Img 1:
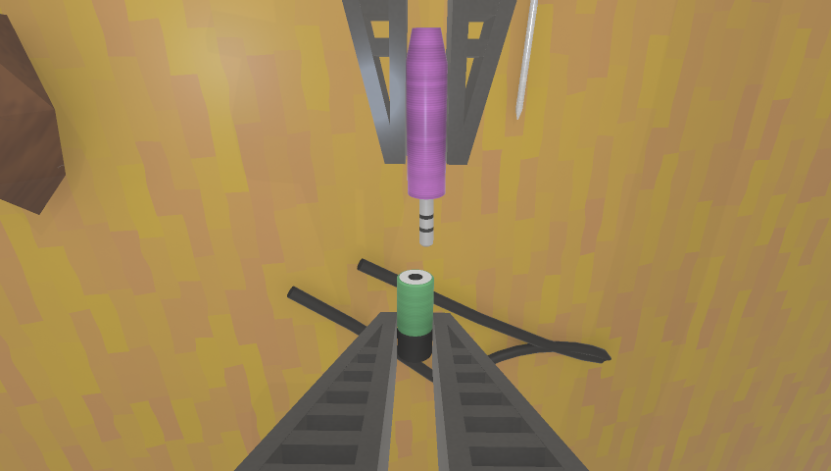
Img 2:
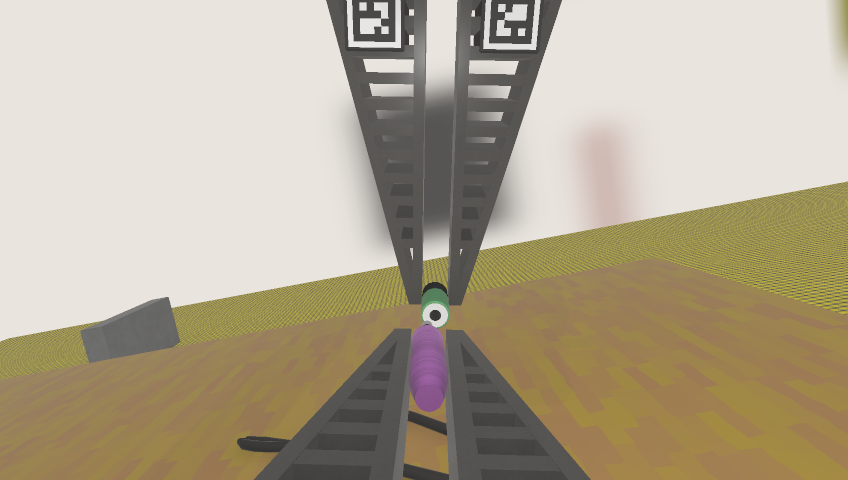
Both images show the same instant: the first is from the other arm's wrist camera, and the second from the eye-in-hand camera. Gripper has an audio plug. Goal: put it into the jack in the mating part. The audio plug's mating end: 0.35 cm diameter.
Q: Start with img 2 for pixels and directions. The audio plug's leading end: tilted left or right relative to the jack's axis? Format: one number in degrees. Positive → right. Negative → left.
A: -1
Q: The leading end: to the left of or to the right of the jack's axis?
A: Left
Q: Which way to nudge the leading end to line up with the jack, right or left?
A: Right
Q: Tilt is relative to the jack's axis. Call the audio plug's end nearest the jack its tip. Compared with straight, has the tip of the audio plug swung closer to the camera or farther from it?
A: farther
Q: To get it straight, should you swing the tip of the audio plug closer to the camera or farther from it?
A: closer
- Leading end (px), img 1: [426, 244]
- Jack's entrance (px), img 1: [415, 276]
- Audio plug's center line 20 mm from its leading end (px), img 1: [426, 168]
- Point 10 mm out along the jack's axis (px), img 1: [415, 241]
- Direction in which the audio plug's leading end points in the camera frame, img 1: [0.01, 0.90, 0.44]
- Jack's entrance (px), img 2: [435, 315]
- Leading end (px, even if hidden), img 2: [426, 325]
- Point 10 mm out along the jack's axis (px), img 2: [435, 326]
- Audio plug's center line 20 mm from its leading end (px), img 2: [427, 347]
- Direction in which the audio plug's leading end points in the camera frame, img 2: [0.00, -0.11, 0.99]
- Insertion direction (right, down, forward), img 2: [0.02, -0.19, 0.98]
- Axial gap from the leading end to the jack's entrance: 9.2 mm
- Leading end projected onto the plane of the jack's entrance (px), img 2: [427, 315]
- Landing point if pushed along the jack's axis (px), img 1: [425, 276]
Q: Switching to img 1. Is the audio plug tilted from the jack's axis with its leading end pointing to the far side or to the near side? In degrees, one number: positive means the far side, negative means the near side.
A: +4
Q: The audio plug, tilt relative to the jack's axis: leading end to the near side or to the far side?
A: Far side
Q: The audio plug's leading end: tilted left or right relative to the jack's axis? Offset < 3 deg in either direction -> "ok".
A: ok
